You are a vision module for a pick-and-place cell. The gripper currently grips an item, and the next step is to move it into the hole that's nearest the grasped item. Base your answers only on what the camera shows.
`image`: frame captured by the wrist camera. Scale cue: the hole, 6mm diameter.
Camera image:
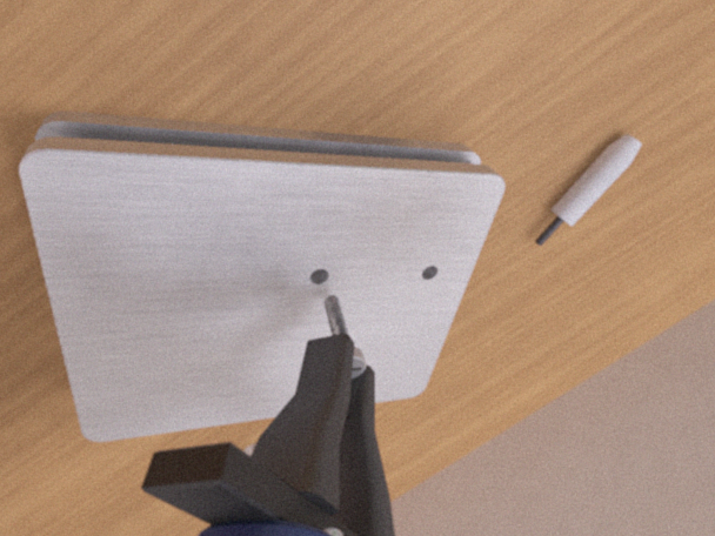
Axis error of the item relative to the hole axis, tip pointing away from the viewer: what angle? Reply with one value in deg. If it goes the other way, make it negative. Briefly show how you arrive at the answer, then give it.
If it were straight, the item would be seen about 44° from end-on
It's seen about 45° from end-on
Its rear end leans 45 - 44 = 1° away from the viewer, so its tip points toward the viewer
Final answer: -1
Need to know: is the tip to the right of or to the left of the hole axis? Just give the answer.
Right
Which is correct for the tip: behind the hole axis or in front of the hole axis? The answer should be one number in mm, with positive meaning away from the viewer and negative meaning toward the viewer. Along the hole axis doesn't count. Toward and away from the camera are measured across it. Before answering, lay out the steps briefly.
Tip at (331, 300), hole at (319, 276)
Gap along the axis ≈ 4.1 mm
Pushed straight in, it lands at (328, 291)
Its miss has a component of 17.2 px away from the viewer
Scale that way ≈ 2.39 px/mm
Offset = 17.2 / 2.39 = 7.2 mm
Final answer: 7.2
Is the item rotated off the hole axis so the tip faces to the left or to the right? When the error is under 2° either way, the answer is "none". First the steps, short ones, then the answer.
Tip at (331, 300)
10 mm back along its center line: (337, 323)
If it were straight, that would be at (339, 322)
The difference has a component of 2.4 px to the left
At about 3.42 px/mm, that's 2.4 / 3.42 = 0.7 mm
Its rear end leans asin(0.7 / 10) = 4° that way, so its tip points to the right
Final answer: Right
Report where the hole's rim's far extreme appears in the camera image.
(322, 283)
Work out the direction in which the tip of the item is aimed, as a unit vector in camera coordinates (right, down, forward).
[-0.25, -0.63, 0.74]
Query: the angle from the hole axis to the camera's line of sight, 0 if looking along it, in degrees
41°
